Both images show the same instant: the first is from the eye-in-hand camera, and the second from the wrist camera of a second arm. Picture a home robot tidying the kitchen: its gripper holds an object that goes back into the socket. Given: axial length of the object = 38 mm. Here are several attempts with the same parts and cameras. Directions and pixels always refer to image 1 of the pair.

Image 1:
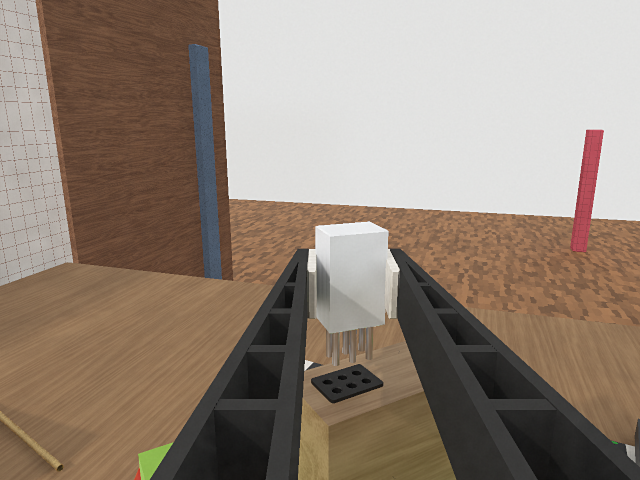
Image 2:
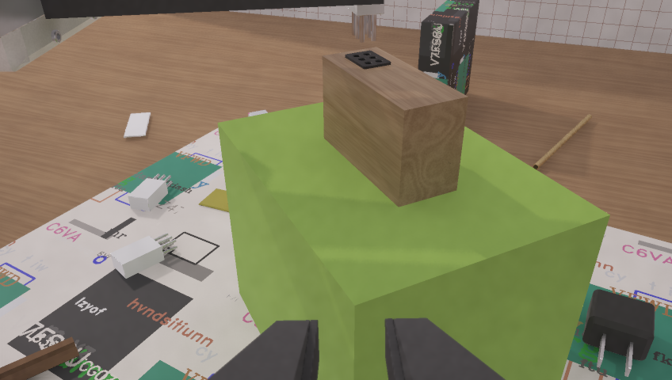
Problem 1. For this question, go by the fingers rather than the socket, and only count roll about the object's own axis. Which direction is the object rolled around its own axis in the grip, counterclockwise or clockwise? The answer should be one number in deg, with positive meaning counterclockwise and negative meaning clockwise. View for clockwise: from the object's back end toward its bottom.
19
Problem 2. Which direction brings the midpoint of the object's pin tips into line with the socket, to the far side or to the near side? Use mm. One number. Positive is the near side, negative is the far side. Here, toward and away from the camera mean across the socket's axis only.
-1.7
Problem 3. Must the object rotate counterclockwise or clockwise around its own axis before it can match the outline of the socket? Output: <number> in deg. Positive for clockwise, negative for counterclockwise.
-10
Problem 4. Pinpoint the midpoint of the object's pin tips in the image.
x=349, y=356
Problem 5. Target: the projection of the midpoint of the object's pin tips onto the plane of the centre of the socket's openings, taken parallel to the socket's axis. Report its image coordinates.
x=348, y=384

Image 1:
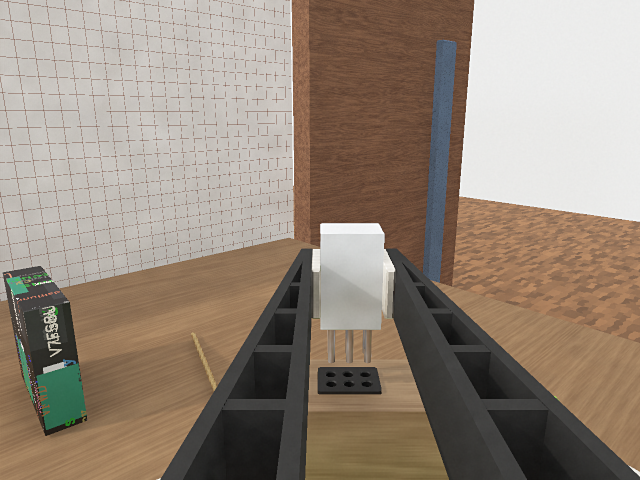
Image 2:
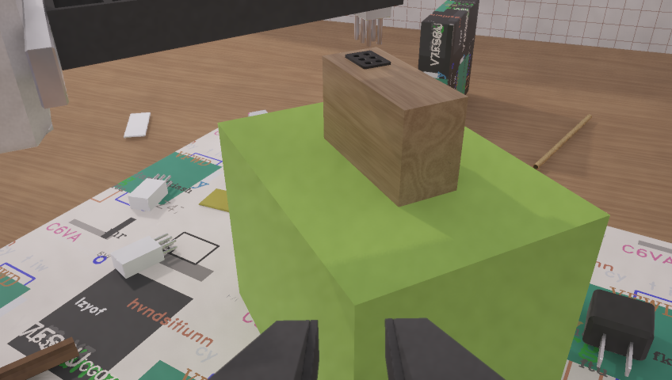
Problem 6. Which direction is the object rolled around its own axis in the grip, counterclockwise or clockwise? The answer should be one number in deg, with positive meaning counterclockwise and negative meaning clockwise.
0
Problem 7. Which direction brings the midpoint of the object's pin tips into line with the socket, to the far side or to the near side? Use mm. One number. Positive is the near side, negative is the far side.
0.0
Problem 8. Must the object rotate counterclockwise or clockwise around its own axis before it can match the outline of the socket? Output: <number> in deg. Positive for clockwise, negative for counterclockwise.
0
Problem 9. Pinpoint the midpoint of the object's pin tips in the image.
x=348, y=356
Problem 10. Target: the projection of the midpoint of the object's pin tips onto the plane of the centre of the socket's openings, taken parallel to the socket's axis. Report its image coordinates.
x=348, y=378

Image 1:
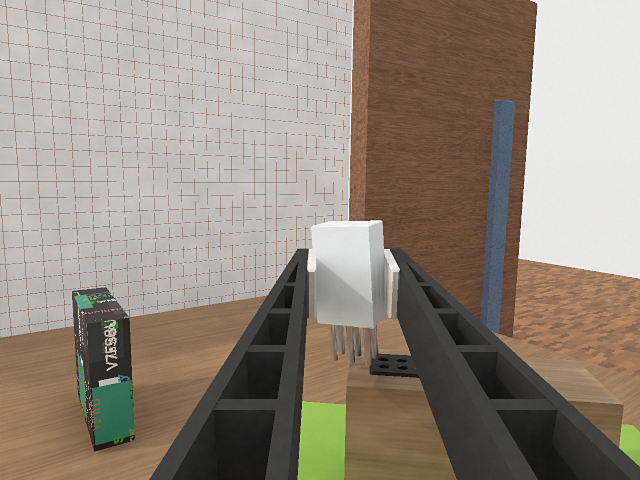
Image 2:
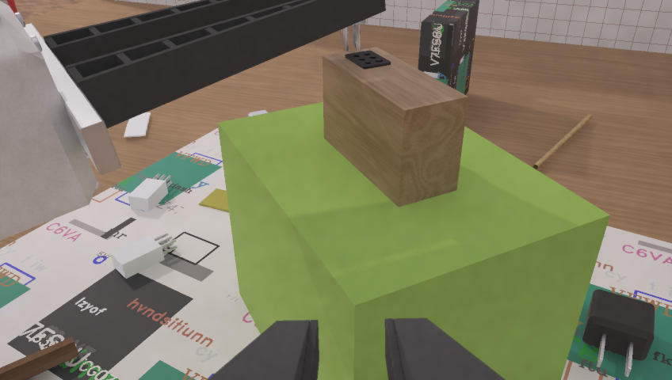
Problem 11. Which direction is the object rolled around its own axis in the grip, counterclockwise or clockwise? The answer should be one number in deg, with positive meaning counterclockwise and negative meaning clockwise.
-26
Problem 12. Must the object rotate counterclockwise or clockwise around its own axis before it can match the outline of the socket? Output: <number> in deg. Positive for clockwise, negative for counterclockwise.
-19
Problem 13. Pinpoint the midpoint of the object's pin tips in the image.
x=354, y=358
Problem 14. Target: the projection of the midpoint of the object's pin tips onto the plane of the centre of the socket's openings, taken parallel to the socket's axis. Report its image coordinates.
x=354, y=362
